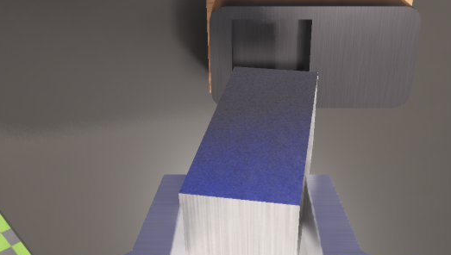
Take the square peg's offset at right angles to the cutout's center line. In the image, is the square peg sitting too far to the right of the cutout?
No
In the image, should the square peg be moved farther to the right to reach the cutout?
Yes
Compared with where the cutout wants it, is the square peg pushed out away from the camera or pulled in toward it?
Pushed out
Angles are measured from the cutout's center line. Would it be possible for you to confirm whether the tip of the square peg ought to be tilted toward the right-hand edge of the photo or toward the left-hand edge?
It ought to be tilted toward the left-hand edge.
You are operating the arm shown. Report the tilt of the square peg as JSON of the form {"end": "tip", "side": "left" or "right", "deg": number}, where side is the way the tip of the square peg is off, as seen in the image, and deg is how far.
{"end": "tip", "side": "right", "deg": 10}
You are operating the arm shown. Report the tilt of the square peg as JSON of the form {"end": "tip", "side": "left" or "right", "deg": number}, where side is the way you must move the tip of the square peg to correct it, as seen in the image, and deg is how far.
{"end": "tip", "side": "left", "deg": 10}
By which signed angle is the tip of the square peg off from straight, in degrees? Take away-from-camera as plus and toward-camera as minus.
-4°
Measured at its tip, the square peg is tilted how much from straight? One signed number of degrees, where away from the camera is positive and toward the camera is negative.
-4°
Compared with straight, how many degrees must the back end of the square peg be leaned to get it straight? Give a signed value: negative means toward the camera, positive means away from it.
-4°
